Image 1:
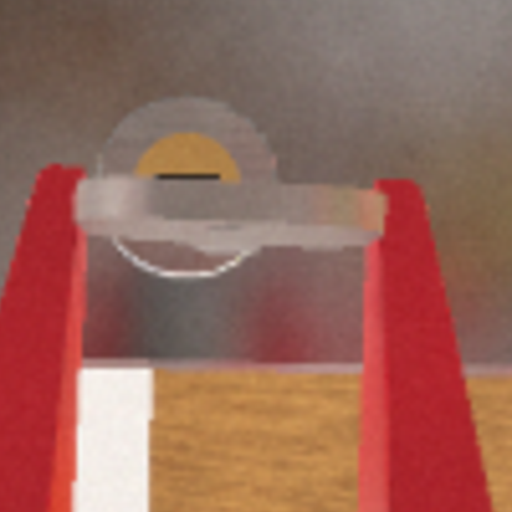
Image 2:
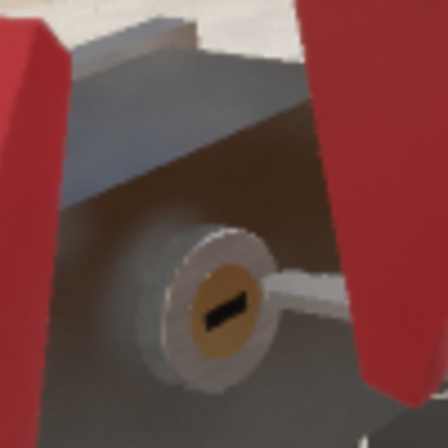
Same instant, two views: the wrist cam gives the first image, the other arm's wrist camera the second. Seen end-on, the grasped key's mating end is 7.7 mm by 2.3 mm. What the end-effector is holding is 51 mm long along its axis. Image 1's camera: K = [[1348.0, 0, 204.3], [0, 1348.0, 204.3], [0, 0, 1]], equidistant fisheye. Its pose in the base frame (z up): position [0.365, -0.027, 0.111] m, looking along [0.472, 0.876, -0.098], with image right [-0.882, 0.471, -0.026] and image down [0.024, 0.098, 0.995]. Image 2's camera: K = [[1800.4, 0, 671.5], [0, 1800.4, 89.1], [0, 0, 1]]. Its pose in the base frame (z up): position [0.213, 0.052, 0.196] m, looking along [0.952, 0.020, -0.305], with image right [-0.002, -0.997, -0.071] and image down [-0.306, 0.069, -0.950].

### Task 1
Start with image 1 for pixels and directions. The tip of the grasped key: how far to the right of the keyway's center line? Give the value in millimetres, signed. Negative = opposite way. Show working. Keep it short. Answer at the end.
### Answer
Tip at (223, 243), keyway at (186, 185)
Gap along the axis ≈ 13.6 mm
Pushed straight in, it lands at (216, 251)
Its miss has a component of 29.5 px to the right
Scale that way ≈ 7.78 px/mm
Offset = 29.5 / 7.78 = 3.8 mm
=> 3.8
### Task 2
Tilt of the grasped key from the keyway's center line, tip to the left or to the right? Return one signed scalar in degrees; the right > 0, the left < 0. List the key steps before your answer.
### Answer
Tip at (223, 243)
50 mm back along its center line: (231, 202)
If it were straight, that would be at (263, 202)
The difference has a component of 31.2 px to the left
At about 12.27 px/mm, that's 31.2 / 12.27 = 2.5 mm
Its rear end leans asin(2.5 / 50) = 3° that way, so its tip points to the right
=> 3
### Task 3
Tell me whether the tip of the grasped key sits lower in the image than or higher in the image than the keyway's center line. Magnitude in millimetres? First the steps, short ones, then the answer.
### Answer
Tip at (223, 243), keyway at (186, 185)
Gap along the axis ≈ 13.6 mm
Pushed straight in, it lands at (216, 251)
Its miss has a component of 65.3 px toward the bottom of the picture
Scale that way ≈ 7.76 px/mm
Offset = 65.3 / 7.76 = 8.4 mm
=> 8.4 mm lower
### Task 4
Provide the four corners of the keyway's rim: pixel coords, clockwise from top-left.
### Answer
(154, 173), (219, 175), (219, 198), (153, 196)
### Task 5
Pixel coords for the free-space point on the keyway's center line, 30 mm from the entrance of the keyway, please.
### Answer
(197, 154)
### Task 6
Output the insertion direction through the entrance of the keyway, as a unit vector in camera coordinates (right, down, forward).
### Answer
[-0.05, 0.10, 0.99]
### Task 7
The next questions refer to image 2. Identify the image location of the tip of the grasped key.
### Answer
(268, 283)
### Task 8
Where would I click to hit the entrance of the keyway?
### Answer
(225, 311)
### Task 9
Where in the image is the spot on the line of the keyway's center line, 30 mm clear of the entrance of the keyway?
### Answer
(388, 347)
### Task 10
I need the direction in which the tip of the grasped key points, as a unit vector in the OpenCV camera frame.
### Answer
[-0.88, -0.08, 0.47]
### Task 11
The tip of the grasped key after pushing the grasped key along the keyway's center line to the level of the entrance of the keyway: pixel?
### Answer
(196, 268)
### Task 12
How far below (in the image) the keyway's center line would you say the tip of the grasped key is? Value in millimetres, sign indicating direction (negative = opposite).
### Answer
-5.0
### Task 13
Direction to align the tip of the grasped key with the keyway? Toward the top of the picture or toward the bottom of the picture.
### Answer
down
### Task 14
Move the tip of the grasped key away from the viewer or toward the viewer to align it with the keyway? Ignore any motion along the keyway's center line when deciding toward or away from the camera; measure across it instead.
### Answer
away
